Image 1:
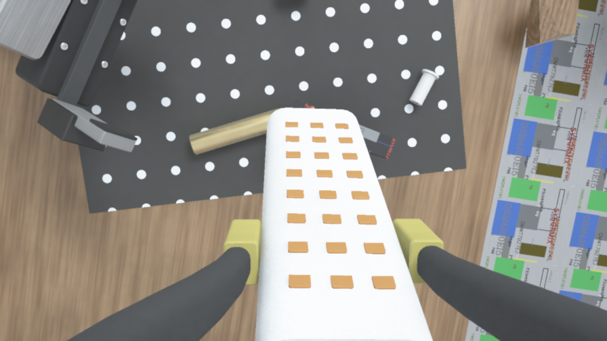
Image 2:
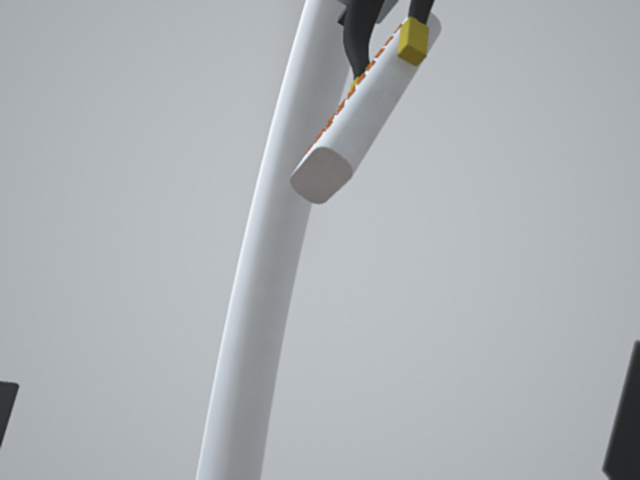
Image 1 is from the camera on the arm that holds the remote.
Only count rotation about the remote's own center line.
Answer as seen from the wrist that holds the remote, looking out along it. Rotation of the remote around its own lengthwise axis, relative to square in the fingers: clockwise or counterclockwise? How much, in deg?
Clockwise, 1.7°
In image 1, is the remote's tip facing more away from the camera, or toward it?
Away
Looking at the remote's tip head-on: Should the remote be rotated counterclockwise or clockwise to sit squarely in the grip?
Clockwise
